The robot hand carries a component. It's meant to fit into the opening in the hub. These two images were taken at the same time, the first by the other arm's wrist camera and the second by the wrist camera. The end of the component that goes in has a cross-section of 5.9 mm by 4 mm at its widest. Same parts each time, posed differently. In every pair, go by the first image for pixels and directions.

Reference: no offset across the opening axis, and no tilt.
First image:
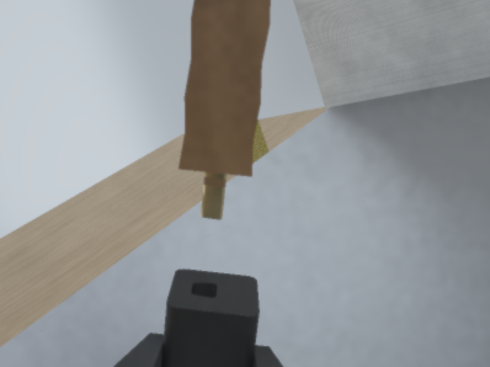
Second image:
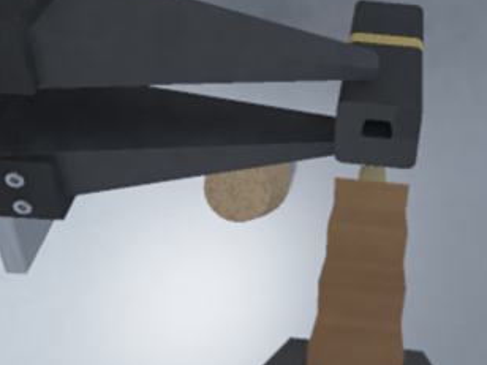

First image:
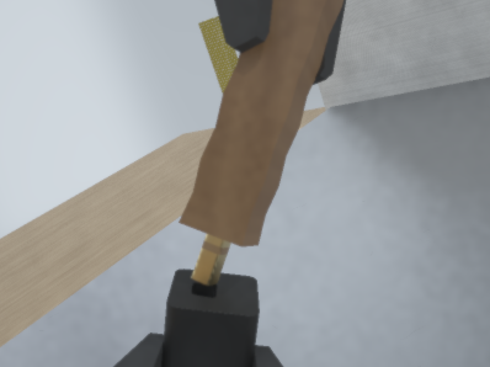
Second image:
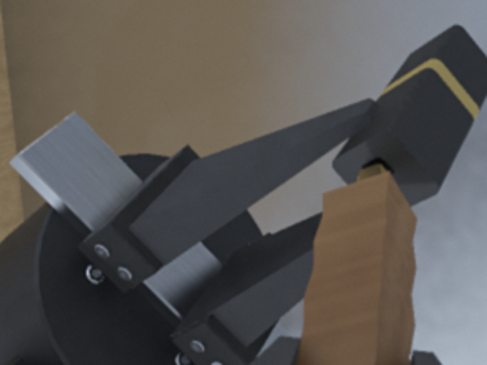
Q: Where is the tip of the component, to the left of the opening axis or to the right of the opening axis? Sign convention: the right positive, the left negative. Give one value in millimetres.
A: 0

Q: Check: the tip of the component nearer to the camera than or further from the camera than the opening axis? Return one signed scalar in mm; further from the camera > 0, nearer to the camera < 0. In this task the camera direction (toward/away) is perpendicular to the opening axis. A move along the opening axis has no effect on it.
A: 0

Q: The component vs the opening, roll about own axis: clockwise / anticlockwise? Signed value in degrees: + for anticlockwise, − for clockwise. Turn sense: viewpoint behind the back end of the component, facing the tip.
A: -18

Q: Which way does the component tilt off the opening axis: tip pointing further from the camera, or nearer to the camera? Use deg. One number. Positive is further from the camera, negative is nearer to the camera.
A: -13

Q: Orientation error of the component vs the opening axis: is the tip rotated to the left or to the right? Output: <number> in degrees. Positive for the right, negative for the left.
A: -13
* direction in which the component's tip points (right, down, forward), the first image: [-0.33, 0.94, 0.03]

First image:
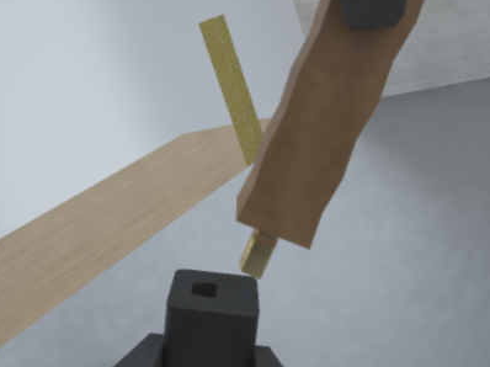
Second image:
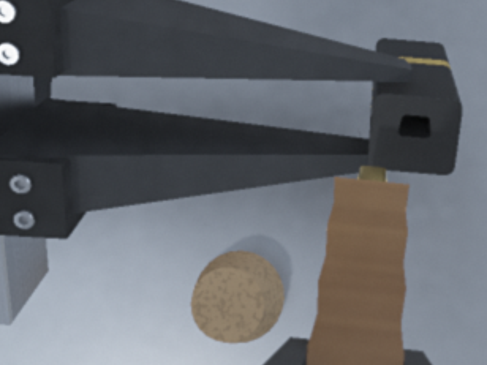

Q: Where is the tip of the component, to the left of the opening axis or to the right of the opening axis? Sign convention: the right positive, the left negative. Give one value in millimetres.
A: 8

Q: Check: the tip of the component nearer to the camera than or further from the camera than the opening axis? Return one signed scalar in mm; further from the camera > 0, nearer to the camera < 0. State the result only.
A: -8

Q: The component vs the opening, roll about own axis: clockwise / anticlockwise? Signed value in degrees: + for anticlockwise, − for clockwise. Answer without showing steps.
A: 0

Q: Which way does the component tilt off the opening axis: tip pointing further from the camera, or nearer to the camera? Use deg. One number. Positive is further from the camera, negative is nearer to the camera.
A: 1

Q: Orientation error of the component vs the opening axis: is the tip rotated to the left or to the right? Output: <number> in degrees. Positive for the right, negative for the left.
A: -16
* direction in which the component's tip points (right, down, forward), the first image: [-0.36, 0.90, 0.26]
